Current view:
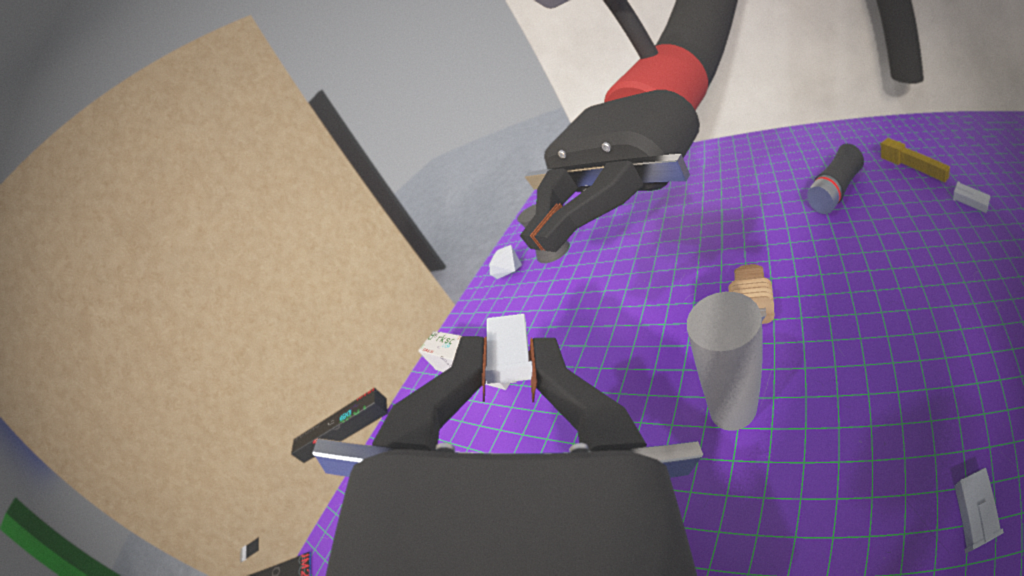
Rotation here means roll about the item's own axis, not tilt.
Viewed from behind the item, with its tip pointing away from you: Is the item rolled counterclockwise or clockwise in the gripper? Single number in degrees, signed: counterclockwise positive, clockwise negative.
+9.6
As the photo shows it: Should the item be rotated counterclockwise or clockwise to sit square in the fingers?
clockwise
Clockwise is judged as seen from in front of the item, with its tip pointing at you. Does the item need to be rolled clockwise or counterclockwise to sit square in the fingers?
counterclockwise
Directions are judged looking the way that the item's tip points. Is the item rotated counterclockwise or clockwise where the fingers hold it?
counterclockwise
